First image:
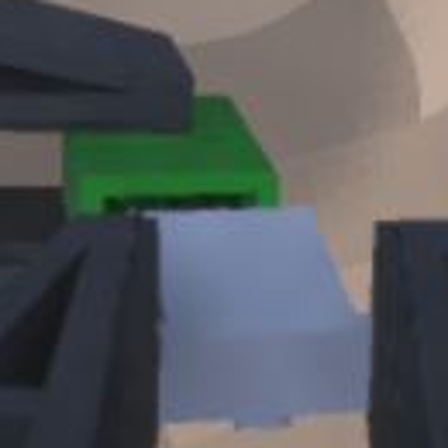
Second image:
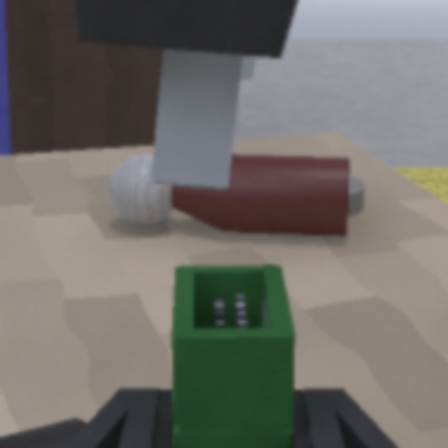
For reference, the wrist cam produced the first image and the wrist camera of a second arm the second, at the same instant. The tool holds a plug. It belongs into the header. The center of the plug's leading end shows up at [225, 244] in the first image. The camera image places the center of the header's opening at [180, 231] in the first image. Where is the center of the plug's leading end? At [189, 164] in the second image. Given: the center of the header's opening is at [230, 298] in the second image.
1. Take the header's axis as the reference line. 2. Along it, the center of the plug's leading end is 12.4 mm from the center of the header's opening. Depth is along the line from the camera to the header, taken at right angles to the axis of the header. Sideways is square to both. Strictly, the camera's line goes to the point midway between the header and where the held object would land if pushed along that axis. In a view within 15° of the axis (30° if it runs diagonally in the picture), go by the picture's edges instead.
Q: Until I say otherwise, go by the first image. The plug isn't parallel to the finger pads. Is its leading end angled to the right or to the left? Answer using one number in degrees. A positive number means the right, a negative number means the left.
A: -10

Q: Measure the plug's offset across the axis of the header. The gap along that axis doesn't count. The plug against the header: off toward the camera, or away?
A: toward the camera

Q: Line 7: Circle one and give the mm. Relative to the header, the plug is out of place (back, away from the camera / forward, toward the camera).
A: Forward, toward the camera, 3 mm

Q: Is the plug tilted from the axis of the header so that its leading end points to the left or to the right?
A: right

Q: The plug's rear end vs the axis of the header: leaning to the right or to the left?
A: left

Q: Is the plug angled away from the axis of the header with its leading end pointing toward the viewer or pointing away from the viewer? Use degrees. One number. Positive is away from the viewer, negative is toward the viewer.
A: -5

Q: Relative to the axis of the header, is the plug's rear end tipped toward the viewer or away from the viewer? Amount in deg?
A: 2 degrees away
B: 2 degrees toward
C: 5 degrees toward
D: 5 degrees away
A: D
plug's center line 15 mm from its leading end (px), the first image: [256, 344]
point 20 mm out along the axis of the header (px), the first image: [219, 328]
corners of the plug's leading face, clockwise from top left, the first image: [142, 210], [308, 205], [304, 276], [142, 283]
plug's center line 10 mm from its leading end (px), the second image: [200, 57]
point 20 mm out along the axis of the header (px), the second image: [230, 86]
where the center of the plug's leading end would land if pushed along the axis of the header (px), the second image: [190, 291]
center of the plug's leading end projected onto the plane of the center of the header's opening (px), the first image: [200, 190]
